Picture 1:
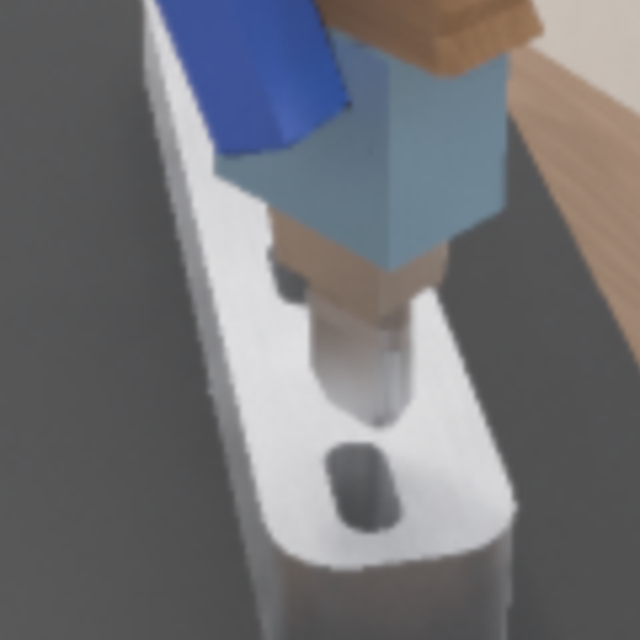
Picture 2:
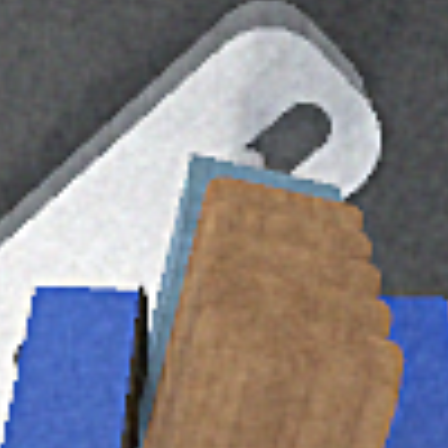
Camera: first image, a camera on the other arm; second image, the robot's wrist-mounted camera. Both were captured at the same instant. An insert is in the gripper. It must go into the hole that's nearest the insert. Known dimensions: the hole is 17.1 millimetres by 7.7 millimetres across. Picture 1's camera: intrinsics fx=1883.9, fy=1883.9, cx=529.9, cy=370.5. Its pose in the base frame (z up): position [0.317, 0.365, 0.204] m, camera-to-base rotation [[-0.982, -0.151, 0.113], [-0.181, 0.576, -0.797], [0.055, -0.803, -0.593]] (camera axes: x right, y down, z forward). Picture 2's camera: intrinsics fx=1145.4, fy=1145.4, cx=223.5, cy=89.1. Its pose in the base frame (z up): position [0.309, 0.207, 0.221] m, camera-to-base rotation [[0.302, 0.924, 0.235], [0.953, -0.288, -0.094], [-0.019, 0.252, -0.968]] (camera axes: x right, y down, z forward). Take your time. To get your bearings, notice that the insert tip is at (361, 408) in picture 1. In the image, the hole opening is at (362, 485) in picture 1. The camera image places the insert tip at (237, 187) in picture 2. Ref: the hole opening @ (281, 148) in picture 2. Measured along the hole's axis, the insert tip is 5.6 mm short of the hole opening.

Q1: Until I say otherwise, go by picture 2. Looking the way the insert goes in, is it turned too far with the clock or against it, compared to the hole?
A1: Against it
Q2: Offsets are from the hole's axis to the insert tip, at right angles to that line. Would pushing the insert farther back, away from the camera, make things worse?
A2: Yes
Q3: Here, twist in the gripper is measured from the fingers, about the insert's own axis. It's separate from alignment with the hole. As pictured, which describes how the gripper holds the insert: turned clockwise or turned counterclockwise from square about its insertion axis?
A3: It's held turned clockwise from square.
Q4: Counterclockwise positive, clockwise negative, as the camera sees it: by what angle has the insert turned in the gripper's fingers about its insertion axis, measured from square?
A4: -12°
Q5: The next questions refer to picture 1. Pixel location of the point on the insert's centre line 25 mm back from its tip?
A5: (358, 234)
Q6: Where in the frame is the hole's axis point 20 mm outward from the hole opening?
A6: (362, 350)
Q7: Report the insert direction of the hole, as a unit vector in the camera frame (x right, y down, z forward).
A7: [-0.05, 0.80, 0.59]
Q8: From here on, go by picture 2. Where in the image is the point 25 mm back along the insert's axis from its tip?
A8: (237, 257)
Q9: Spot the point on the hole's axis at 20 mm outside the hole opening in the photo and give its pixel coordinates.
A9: (286, 193)
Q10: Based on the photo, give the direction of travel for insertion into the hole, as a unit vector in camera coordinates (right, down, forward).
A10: [0.02, -0.25, 0.97]
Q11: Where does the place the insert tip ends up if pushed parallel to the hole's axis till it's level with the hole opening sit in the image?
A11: (237, 175)
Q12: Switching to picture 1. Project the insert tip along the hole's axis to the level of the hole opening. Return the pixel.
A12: (361, 444)
